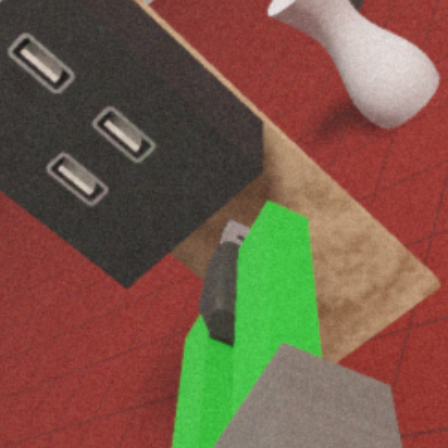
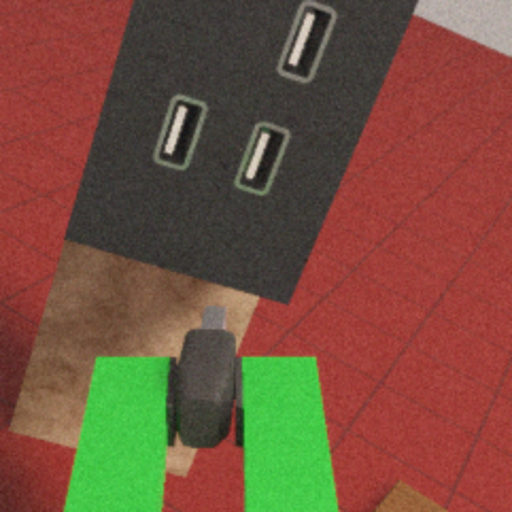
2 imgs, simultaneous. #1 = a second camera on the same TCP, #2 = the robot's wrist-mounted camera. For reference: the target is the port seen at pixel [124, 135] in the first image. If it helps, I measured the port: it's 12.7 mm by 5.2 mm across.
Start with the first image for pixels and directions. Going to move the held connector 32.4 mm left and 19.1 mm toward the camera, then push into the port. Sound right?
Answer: No. Tilt the held connector's tail end 4° right and 3° toward the camera, pivoting on its tip. Roll it 19° clockwise, as seen from its tail end. Then make that move, and slide it straight in.

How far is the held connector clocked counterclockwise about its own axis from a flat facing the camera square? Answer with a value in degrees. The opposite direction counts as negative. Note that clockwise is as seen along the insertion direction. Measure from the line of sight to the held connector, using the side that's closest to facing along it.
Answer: -18
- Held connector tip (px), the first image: x=249, y=236
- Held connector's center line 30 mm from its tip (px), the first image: x=235, y=317
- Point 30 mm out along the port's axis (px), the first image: x=102, y=199
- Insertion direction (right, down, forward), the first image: [0.00, -0.46, 0.89]
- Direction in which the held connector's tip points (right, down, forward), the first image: [0.09, -0.50, 0.86]
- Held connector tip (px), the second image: x=215, y=331
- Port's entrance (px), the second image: x=262, y=159
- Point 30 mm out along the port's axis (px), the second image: x=268, y=227
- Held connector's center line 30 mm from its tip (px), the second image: x=201, y=413
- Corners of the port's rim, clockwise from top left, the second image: x=260, y=125, x=286, y=133, x=263, y=191, x=238, y=183
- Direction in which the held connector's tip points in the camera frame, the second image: [0.07, -0.41, 0.91]
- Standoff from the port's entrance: 4.1 mm
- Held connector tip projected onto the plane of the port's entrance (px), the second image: x=215, y=321
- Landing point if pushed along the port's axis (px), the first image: x=249, y=227

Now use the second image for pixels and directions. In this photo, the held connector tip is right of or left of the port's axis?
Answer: Left

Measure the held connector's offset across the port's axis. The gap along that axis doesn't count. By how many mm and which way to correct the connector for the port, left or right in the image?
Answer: 10.1 mm right

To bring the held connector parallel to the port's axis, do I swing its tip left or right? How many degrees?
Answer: Left, 4°

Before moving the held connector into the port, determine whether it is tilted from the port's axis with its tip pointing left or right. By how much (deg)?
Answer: Right, 4°
